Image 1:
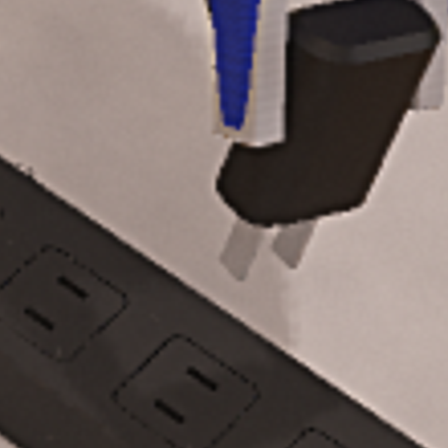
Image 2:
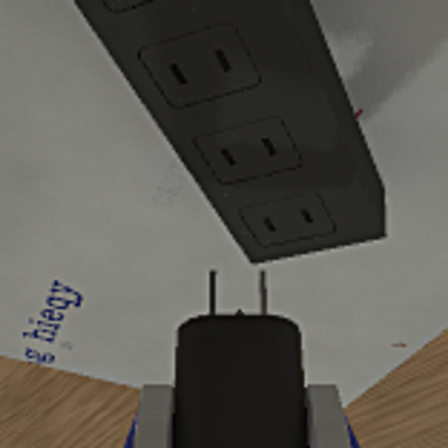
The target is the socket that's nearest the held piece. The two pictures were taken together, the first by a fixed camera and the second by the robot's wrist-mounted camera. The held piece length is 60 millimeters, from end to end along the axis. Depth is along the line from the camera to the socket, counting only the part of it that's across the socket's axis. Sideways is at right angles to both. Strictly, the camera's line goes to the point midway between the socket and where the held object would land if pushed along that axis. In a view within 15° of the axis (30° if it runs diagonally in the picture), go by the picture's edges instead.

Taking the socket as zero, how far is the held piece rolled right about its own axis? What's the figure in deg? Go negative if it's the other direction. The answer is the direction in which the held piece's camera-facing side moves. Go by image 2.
24
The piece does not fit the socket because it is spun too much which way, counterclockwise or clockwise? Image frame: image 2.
clockwise
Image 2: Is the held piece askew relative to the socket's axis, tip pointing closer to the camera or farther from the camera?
farther
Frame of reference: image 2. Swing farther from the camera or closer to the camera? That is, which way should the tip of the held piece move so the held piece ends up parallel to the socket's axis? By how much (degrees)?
closer, 7°
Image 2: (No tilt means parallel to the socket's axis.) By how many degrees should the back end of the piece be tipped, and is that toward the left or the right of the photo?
4°, toward the left.
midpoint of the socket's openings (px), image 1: x=186, y=395
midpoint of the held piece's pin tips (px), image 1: x=257, y=265
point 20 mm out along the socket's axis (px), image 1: x=218, y=336
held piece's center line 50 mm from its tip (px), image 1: x=347, y=63
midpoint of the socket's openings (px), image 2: x=248, y=152
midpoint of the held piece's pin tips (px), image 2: x=237, y=277
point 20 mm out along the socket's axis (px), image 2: x=245, y=206
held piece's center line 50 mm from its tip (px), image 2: x=240, y=446
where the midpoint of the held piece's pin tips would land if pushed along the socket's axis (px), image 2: x=246, y=153
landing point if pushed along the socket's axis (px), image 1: x=184, y=397
